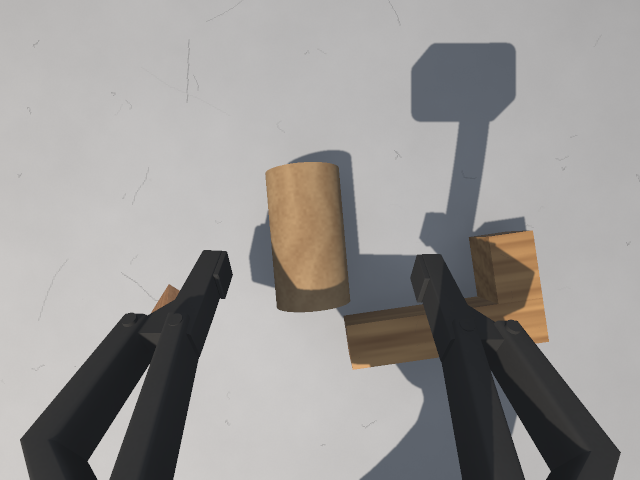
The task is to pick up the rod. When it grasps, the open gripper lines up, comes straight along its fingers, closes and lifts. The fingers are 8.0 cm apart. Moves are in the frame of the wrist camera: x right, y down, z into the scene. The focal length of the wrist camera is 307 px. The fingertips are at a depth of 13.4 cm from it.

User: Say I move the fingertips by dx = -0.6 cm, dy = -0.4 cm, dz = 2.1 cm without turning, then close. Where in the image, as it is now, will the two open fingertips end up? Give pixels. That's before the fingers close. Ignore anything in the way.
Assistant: [230, 252] and [388, 255]

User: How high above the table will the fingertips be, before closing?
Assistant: 3.0 cm

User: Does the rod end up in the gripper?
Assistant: Yes

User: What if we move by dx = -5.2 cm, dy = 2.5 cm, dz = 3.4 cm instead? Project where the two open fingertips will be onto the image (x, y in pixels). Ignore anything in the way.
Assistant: [154, 304] and [299, 307]
